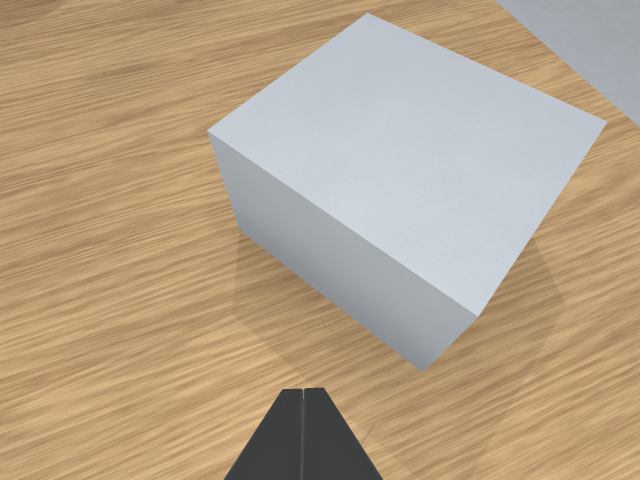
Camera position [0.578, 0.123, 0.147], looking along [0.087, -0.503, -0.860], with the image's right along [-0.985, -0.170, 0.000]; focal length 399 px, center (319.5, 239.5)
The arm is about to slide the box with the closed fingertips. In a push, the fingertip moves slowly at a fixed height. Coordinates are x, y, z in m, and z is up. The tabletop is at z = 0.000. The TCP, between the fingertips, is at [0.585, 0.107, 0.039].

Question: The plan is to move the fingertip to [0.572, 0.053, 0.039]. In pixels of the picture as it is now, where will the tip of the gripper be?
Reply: [374, 228]

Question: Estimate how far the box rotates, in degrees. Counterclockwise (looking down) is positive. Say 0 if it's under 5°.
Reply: 0

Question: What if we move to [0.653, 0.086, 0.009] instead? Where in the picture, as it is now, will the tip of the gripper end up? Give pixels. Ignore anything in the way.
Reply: [132, 316]

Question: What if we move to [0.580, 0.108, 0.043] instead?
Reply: [324, 405]

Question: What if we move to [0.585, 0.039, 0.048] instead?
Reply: [342, 173]

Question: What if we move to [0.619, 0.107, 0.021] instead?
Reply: [196, 388]
